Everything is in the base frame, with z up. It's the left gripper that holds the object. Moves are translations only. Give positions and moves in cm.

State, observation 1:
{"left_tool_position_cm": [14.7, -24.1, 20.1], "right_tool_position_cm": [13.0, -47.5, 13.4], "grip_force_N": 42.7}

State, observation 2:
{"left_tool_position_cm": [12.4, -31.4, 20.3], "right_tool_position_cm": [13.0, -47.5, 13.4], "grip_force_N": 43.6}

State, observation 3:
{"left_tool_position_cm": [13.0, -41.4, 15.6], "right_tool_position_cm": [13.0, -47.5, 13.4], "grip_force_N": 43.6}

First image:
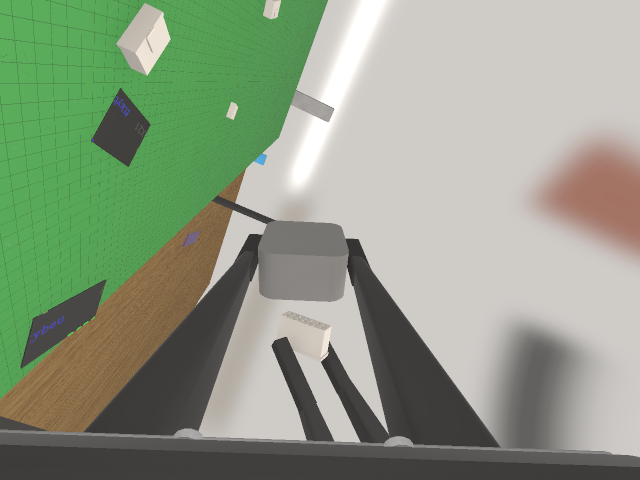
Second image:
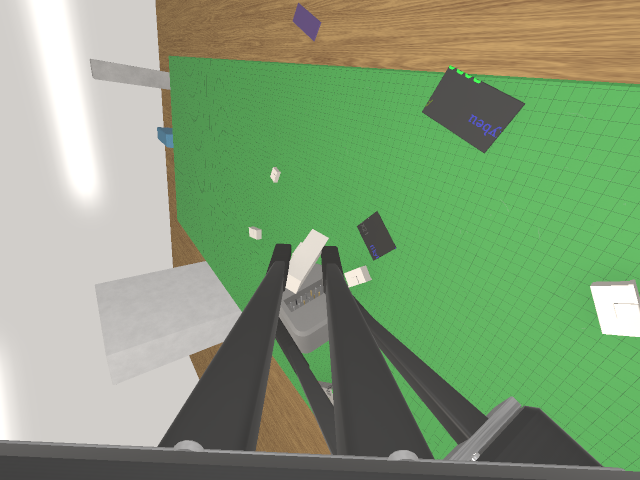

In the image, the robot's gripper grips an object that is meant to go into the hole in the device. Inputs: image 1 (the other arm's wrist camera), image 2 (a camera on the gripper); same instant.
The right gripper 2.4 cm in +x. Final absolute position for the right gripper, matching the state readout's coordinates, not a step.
[15.4, -47.5, 13.4]
